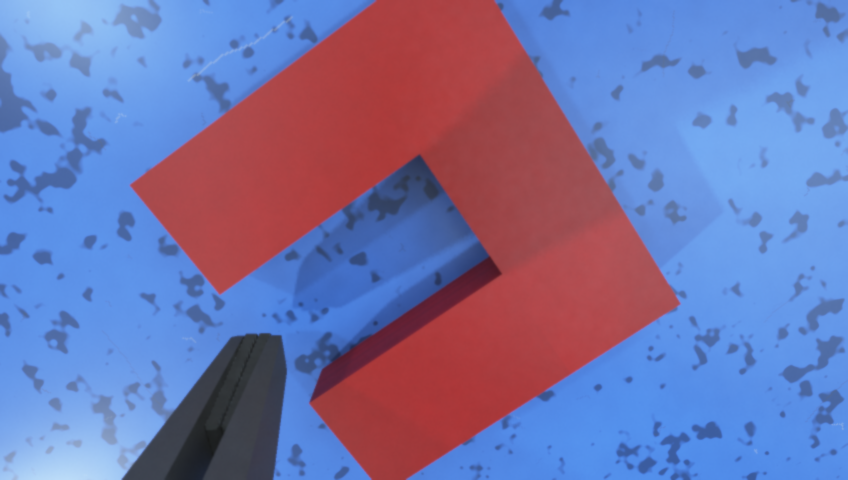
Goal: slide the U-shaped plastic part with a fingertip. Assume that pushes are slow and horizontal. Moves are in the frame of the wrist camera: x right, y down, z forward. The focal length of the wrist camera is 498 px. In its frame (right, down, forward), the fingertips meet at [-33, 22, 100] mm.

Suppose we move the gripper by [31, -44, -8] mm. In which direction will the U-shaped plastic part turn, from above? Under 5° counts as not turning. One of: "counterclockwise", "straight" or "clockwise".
clockwise

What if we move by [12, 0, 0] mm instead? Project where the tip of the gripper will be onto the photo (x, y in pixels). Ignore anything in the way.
[321, 348]

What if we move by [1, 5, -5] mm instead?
[257, 383]
